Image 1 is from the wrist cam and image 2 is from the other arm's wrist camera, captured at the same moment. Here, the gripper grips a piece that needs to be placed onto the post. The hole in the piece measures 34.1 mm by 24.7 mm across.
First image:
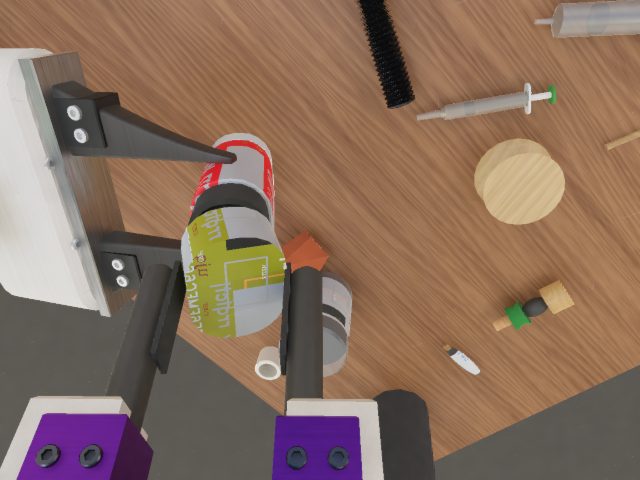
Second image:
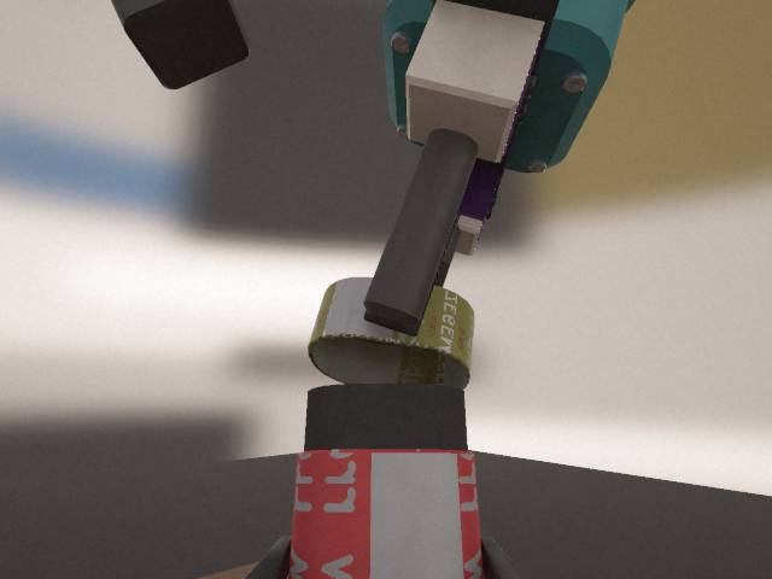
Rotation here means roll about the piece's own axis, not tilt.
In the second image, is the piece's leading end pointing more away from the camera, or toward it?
toward

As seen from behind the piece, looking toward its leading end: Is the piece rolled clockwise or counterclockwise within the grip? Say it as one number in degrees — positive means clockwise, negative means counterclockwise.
2

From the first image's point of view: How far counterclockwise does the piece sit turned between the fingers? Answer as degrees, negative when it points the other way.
-2
